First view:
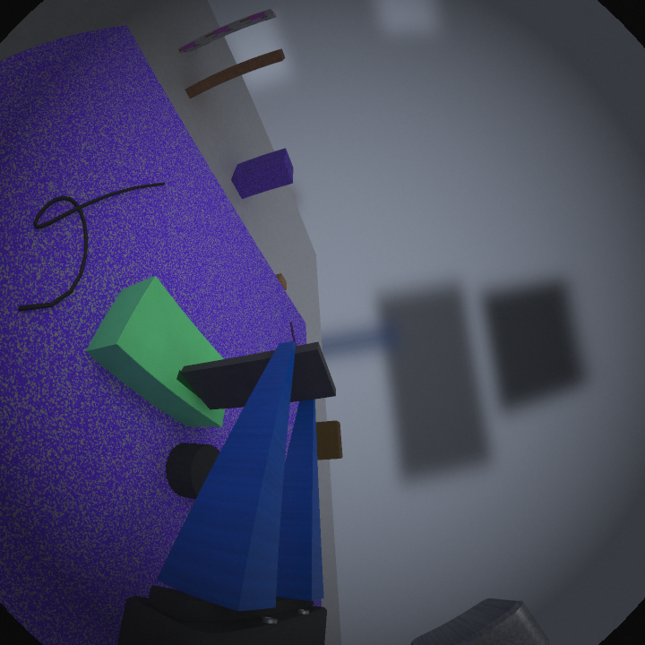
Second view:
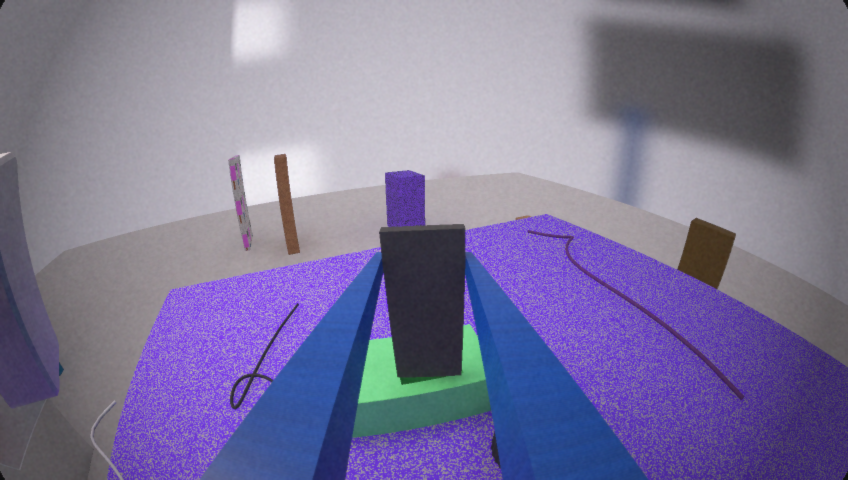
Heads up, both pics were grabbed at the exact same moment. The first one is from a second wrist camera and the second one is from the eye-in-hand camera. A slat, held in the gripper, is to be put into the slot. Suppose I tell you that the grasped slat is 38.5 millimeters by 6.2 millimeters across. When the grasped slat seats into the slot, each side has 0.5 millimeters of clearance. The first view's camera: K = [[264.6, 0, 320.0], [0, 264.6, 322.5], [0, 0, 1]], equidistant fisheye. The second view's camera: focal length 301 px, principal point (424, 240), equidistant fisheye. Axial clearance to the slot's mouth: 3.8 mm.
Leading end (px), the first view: (196, 389)
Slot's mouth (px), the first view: (194, 388)
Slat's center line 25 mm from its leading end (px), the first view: (225, 385)
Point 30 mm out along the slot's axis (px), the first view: (229, 386)
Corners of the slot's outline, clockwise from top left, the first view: (179, 369), (210, 396), (209, 405), (176, 379)
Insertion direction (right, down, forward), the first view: [-0.97, 0.17, 0.19]
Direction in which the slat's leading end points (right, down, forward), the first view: [-0.96, 0.20, 0.19]
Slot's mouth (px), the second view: (431, 375)
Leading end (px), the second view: (429, 373)
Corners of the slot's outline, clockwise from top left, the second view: (399, 376), (460, 365), (463, 372), (401, 384)
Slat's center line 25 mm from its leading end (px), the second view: (427, 343)
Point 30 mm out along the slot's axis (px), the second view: (432, 340)
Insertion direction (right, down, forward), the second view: [0.01, 0.92, 0.38]
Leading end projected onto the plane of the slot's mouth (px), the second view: (429, 377)
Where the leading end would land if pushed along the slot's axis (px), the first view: (192, 389)

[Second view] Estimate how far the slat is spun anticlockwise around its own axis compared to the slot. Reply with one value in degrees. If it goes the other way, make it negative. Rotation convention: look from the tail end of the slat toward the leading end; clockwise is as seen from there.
-14

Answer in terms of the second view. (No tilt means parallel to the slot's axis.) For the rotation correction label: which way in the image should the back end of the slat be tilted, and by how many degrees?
Right, 2°

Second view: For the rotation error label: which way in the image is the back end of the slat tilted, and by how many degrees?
Left, 2°

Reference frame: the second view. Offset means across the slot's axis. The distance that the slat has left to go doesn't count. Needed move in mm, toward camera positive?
-1.9 mm

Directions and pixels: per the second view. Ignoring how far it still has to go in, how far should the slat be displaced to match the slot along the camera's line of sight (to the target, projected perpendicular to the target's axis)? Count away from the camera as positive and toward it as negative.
+1.9 mm

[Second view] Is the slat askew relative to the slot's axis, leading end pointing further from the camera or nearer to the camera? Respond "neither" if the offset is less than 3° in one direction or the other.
neither

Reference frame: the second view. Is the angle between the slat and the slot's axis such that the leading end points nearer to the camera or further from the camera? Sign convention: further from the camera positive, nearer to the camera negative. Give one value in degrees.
-1
